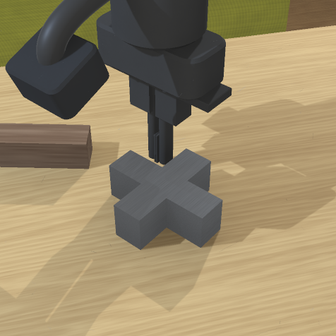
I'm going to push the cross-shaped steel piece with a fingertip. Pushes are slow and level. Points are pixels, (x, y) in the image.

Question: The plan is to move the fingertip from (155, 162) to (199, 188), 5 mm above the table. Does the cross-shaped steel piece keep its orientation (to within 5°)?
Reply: No

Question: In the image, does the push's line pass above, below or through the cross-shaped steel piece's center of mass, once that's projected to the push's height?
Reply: Above it

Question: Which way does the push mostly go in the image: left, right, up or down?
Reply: right
